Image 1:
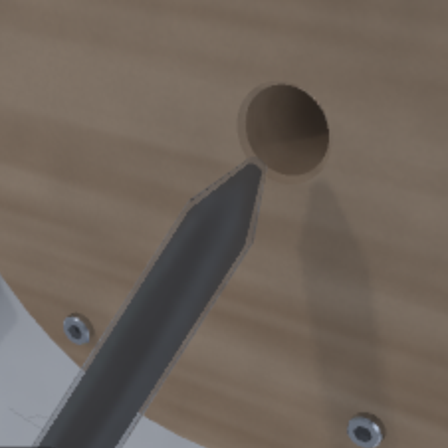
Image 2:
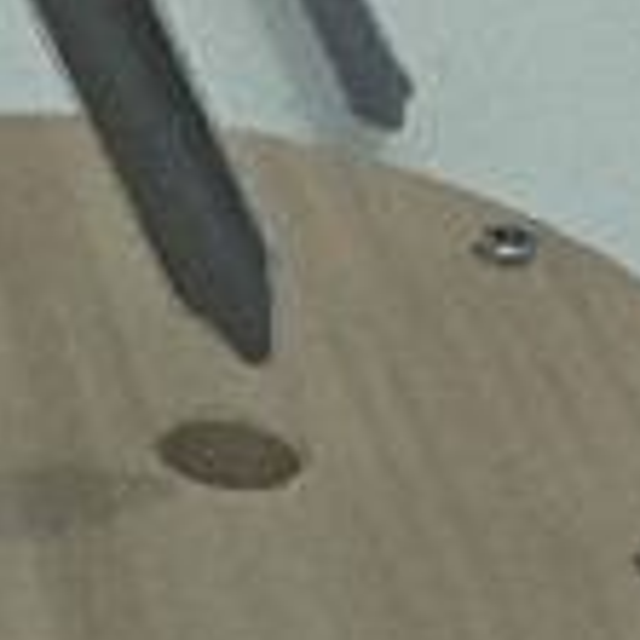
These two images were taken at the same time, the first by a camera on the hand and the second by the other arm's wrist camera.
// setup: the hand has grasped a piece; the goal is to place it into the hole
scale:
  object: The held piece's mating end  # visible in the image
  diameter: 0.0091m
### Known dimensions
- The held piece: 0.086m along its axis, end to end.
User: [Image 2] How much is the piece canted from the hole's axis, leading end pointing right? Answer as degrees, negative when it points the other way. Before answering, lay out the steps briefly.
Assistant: Leading end at (264, 364)
30 mm back along its center line: (110, 39)
If it were straight, that would be at (337, 6)
The difference has a component of 216.6 px left
At about 13.81 px/mm, that's 216.6 / 13.81 = 15.7 mm
Its back end leans asin(15.7 / 30) = 32° that way, so its leading end points right
So: 32
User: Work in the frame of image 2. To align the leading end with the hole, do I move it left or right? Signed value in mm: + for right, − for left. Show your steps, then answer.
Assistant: Leading end at (264, 364), hole at (229, 448)
Gap along the axis ≈ 8.7 mm
Pushed straight in, it lands at (245, 458)
Its miss has a component of 17.5 px right
Scale that way ≈ 12.78 px/mm
Offset = 17.5 / 12.78 = 1.4 mm
So: -1.4
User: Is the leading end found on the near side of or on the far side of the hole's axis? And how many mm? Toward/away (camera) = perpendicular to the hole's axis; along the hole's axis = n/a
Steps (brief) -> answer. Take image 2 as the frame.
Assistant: Image 2: leading end at (264, 364), hole at (229, 448)
Image 1: leading end at (258, 162), hole at (283, 134)
Let g be the gap along the axis, d the offset away from image 2's camera, and s the offset to the right in image 2
s ≈ 1.4 mm
In image 2 it looks 6.9 mm out along the axis: 0.86 g + 0.5 d = 6.9
In image 1 it looks 0.6 mm across the axis (down is positive): -0.91 d - 0.43 s = 0.6
Solving: g = 8.8 mm, d = -1.3 mm
So: Near side, 1.3 mm
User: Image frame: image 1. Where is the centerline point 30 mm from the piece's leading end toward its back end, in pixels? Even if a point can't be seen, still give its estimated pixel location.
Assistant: (118, 381)
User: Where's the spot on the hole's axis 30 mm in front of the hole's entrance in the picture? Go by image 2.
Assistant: (298, 104)
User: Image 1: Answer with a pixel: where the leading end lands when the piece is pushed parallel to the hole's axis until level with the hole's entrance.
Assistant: (295, 129)
